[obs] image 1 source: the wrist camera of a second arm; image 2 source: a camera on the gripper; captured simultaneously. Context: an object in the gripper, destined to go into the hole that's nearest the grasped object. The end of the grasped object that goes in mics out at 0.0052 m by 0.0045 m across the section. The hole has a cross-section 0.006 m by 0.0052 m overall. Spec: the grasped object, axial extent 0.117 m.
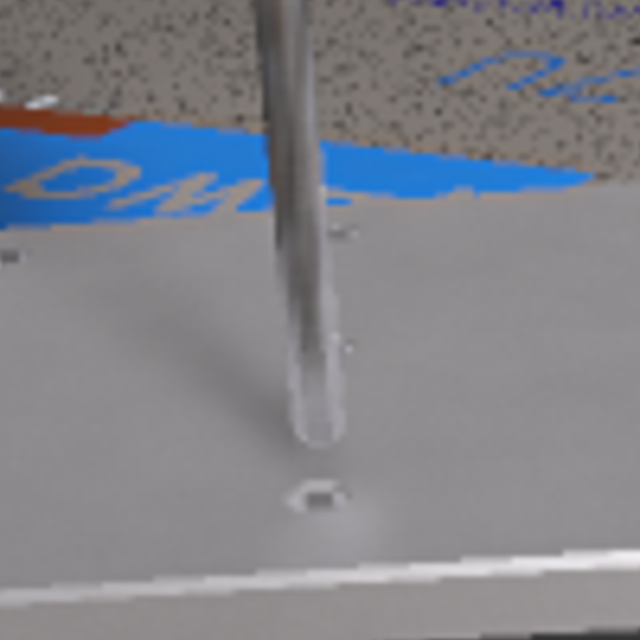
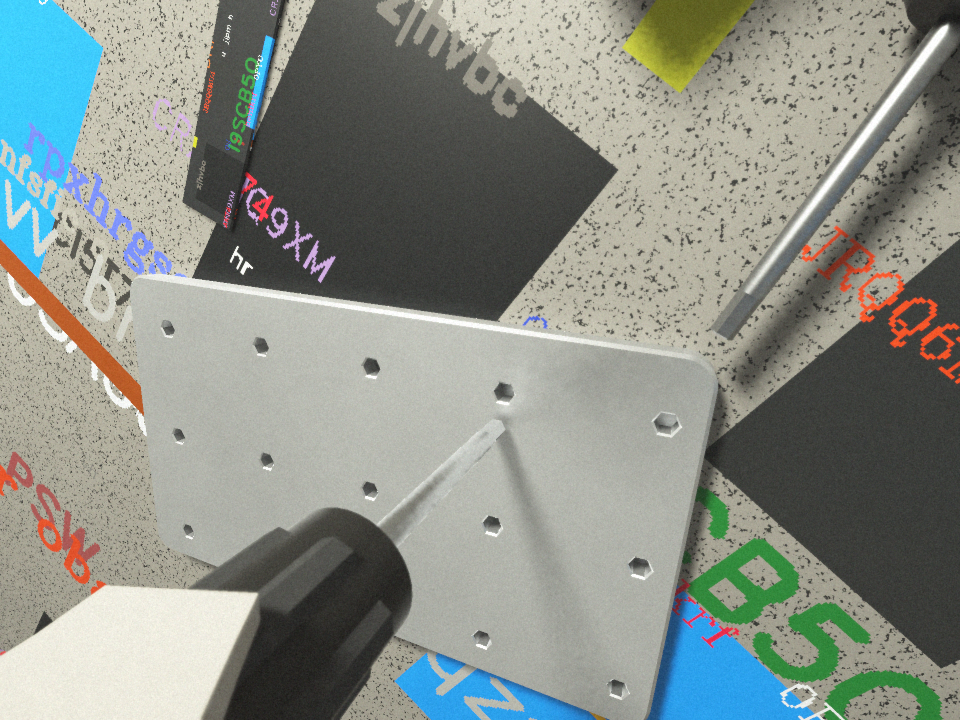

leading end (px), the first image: (320, 436)
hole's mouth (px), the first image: (316, 496)
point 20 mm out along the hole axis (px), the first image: (298, 299)
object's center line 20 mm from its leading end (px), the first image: (302, 243)
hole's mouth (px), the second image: (503, 393)
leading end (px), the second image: (496, 427)
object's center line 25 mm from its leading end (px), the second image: (459, 464)
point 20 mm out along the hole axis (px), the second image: (475, 417)
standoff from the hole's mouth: 2.5 mm
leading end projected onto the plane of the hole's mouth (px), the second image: (499, 424)
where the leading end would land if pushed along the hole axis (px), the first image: (322, 459)
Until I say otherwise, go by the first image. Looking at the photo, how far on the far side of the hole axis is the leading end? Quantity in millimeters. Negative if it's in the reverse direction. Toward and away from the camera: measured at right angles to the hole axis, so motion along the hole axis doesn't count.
8.9
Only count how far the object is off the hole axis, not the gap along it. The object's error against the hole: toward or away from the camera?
Away
